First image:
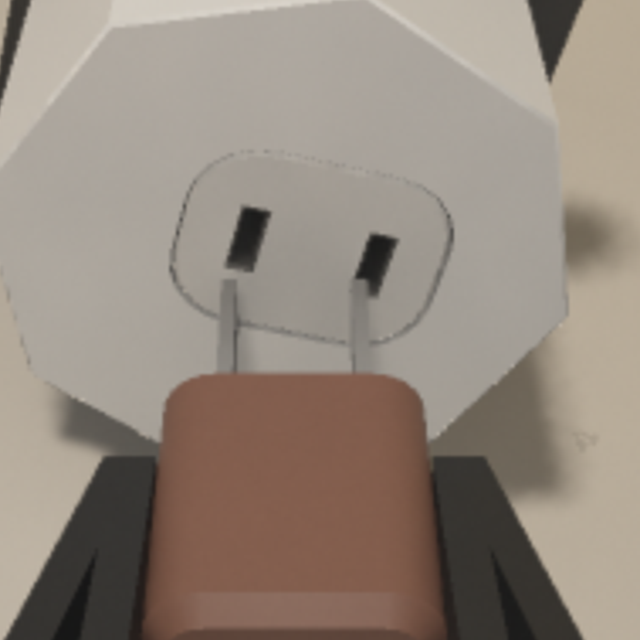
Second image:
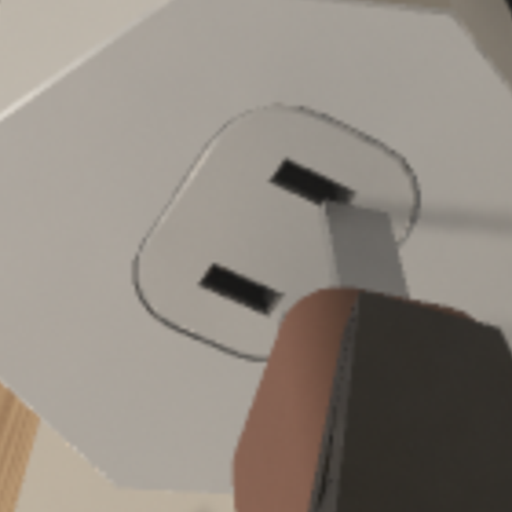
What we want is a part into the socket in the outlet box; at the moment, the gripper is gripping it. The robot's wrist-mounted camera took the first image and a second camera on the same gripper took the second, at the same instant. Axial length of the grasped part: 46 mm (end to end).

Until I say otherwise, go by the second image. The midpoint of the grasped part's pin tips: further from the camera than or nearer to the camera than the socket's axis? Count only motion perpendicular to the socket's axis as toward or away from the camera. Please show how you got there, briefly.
The second image: tip at (332, 267), socket at (276, 239)
The first image: tip at (294, 301), socket at (311, 252)
Let g be the gap along the axis, d the offset away from the second image's camera, and s the offset to the right in the second image
s ≈ 4.6 mm
In the second image it looks 3.3 mm out along the axis: 0.55 g + 0.83 d - 0.02 s = 3.3
In the first image it looks -1.8 mm across the axis (right is positive): -0.92 d + 0.4 s = -1.8
Solving: g = 0.2 mm, d = 4.0 mm
Answer: Further
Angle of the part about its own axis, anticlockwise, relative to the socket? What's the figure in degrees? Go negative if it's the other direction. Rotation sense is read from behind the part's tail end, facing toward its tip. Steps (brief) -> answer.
Across its tip, its midline runs from (300, 260) to (364, 273)
Matched to the socket, that would run from (303, 253) to (360, 280)
So it's rolled about 15° anticlockwise
Answer: +15
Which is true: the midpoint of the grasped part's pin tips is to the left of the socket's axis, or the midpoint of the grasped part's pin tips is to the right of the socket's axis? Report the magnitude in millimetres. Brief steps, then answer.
Tip at (332, 267), socket at (276, 239)
Gap along the axis ≈ 0.2 mm
Pushed straight in, it lands at (332, 266)
Its miss has a component of 50.3 px to the right
Scale that way ≈ 10.87 px/mm
Offset = 50.3 / 10.87 = 4.6 mm
Answer: 4.6 mm right
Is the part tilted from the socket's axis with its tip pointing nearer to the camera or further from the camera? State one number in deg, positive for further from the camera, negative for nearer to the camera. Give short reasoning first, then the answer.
If it were straight, the part would be seen about 35° from end-on
It's seen about 35° from end-on
Its tail end leans 35 - 35 = 0°
Answer: 0
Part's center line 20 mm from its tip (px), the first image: (294, 443)
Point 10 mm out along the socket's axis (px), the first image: (312, 318)
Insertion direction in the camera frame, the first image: [0.00, -0.55, 0.83]
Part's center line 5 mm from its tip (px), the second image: (338, 298)
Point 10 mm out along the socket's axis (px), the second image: (285, 302)
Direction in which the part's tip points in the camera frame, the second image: [-0.12, -0.47, 0.87]
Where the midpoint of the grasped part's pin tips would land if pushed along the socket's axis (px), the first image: (294, 300)
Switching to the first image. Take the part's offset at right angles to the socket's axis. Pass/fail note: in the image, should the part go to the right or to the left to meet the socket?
To the right
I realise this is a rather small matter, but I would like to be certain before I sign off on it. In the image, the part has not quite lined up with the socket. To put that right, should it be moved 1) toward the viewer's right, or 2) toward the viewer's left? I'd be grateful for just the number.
1
